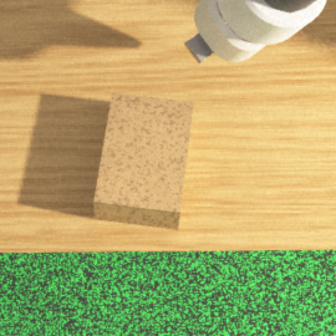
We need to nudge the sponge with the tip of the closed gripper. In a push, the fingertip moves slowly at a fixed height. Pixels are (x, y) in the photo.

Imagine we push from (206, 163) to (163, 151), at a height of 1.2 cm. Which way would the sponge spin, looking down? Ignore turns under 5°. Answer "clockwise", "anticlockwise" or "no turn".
anticlockwise

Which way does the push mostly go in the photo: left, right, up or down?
left
